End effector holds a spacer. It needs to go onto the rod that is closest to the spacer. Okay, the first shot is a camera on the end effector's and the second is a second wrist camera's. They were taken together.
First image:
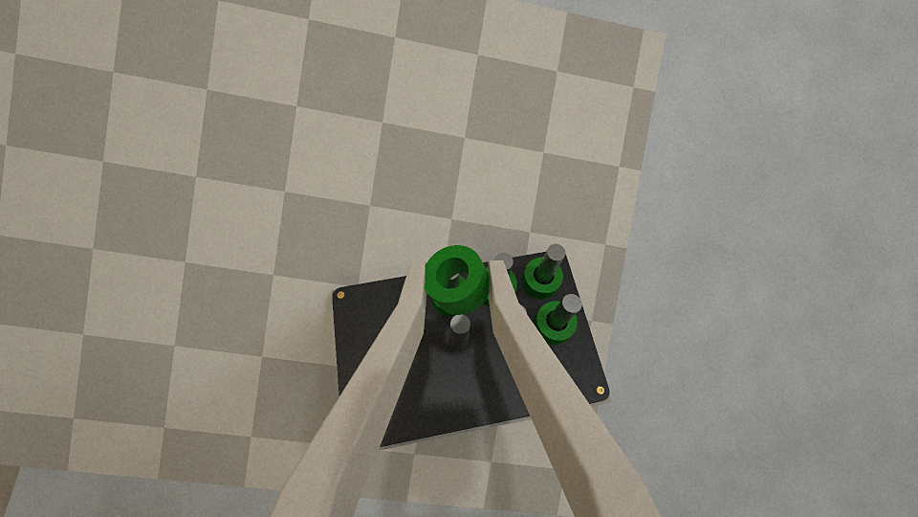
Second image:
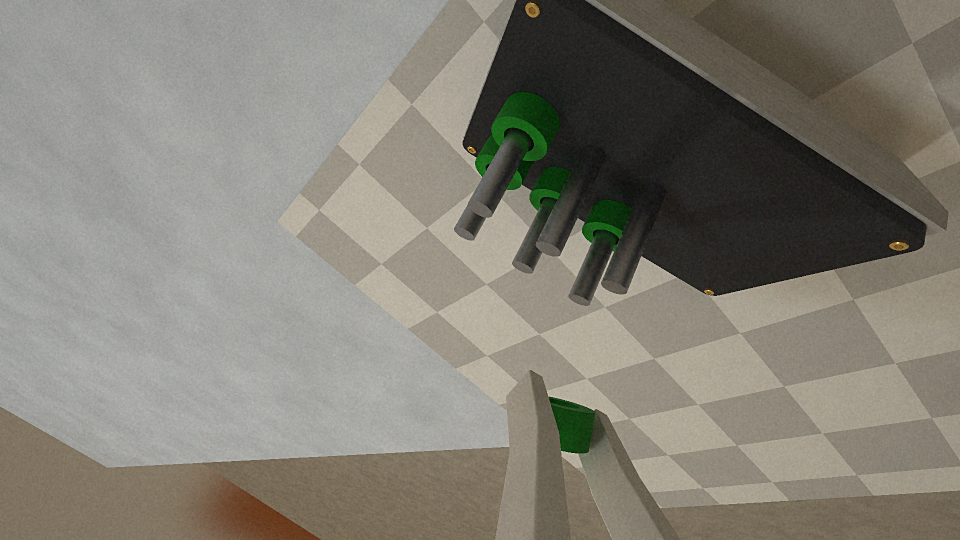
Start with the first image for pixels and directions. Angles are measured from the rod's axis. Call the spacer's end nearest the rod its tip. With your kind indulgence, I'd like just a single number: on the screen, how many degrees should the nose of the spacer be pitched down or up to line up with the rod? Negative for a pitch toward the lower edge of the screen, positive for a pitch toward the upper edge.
+5°

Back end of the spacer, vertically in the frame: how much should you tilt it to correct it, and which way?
5°, down

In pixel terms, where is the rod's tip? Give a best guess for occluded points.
[460, 323]

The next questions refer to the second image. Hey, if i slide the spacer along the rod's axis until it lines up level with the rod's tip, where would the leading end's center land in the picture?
[608, 288]

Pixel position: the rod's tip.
[613, 287]

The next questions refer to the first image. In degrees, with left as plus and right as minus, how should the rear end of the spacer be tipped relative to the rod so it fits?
-17°

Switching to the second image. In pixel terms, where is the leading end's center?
[561, 403]

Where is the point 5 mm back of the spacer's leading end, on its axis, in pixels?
[558, 418]

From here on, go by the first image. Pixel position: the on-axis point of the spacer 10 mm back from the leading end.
[453, 275]

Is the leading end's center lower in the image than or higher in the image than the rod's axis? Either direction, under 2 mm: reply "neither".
higher

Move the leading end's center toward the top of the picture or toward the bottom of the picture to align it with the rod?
down

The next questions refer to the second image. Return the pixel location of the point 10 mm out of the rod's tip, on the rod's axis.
[603, 312]

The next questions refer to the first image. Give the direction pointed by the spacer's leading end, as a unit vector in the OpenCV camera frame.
[0.29, 0.46, 0.84]

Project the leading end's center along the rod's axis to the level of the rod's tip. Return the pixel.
[460, 318]

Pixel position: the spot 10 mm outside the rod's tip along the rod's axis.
[460, 318]

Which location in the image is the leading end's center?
[461, 287]
